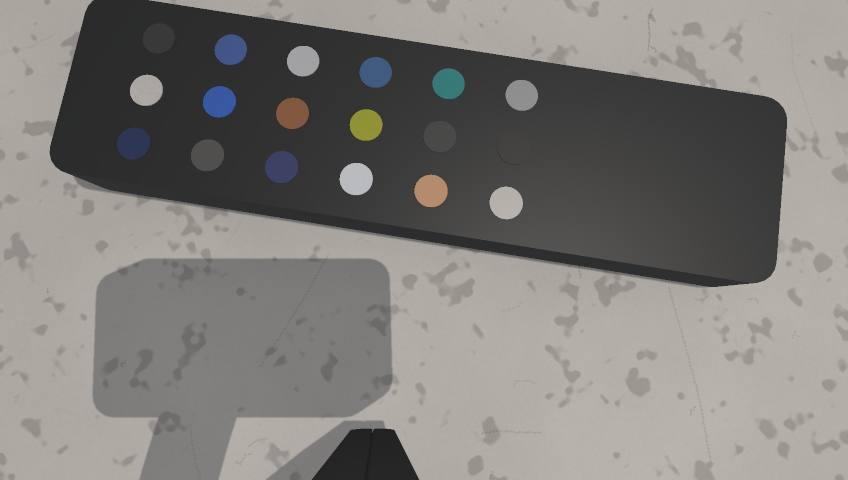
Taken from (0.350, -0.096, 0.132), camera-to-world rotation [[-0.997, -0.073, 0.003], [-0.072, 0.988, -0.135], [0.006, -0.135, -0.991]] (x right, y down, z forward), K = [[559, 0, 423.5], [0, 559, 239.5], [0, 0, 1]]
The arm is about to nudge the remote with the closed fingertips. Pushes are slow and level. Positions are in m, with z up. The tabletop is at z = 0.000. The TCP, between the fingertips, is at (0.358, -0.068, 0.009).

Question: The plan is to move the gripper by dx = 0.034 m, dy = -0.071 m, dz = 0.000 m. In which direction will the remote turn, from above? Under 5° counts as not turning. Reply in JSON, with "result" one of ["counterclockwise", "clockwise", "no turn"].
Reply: {"result": "clockwise"}

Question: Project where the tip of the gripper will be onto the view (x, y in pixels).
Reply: (250, 111)

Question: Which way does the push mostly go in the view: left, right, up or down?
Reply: up

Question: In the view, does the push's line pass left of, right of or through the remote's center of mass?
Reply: Left of it

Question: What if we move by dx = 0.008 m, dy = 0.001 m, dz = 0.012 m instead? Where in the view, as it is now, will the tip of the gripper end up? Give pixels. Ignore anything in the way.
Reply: (327, 459)
